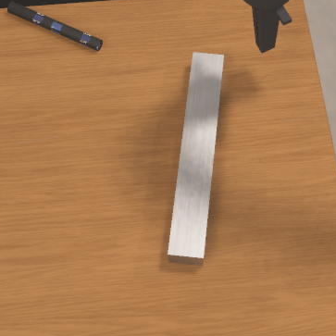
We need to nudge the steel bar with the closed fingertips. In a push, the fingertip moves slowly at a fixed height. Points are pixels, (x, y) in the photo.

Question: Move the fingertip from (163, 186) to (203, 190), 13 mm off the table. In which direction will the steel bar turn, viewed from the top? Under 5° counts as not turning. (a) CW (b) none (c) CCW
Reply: c
